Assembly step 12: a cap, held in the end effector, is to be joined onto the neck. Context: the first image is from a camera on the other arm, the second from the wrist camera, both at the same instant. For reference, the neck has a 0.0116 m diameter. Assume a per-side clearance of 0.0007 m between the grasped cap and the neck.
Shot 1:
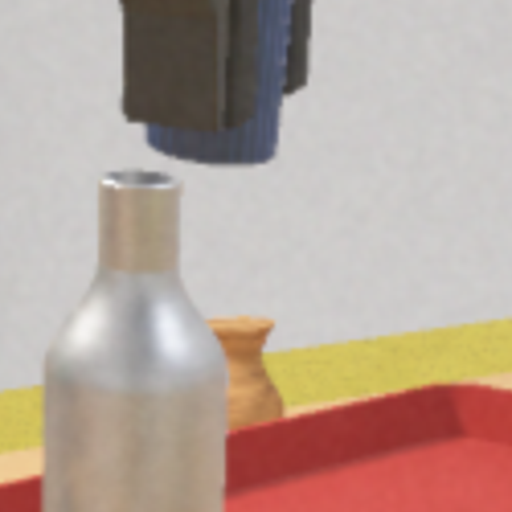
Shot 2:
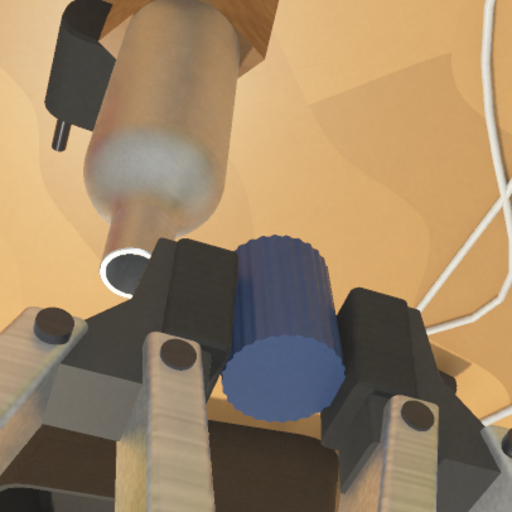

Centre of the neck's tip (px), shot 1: [140, 177]
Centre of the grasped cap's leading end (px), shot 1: [211, 146]
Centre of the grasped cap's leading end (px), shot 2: [273, 278]
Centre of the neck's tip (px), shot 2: [133, 274]
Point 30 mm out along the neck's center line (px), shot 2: [102, 415]
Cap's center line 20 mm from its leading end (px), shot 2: [282, 371]
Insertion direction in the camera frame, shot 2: [0.01, -0.63, 0.77]
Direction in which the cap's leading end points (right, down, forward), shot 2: [-0.08, -0.60, 0.80]
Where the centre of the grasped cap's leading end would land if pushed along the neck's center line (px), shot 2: [275, 238]
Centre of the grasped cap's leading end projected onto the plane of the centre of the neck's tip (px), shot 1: [208, 219]
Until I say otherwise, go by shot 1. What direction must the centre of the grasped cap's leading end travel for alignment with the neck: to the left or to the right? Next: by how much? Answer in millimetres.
Left, 9.3 mm
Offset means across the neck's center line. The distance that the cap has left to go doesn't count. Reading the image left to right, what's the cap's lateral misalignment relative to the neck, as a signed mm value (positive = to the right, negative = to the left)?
+9.3 mm
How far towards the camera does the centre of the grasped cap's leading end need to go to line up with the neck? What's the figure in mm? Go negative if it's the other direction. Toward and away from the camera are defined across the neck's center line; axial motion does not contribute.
-23.7
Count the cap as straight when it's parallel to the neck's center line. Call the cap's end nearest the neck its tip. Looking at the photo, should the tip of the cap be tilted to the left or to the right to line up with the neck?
To the right.
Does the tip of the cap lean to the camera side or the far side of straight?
It leans to the far side, by 5°.
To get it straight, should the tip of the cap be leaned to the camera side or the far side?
Lean it 5° to the camera side.
